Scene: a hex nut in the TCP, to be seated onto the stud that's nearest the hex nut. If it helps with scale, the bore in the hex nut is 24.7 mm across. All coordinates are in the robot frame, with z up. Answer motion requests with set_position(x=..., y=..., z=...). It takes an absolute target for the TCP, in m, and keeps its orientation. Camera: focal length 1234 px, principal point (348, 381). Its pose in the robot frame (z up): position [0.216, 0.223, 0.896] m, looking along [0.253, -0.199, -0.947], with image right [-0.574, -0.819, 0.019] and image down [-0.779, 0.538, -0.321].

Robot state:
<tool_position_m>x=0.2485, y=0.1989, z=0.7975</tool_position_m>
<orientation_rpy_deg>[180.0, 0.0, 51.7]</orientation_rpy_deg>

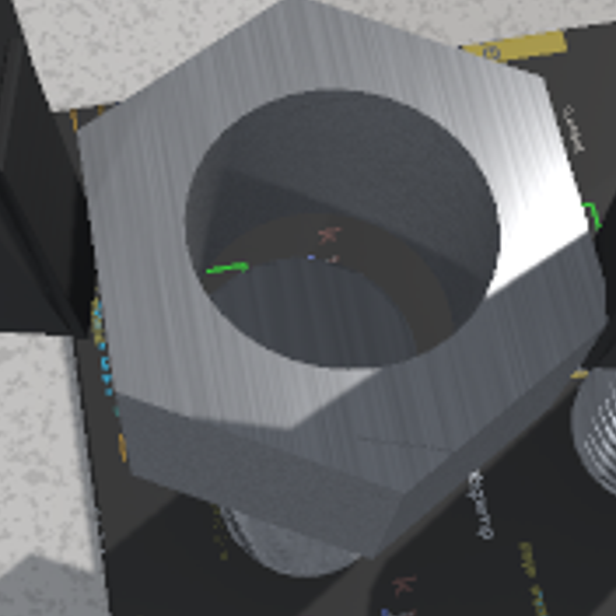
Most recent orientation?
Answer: [180.0, 0.0, 51.7]
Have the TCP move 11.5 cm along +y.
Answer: set_position(x=0.2485, y=0.3139, z=0.7975)
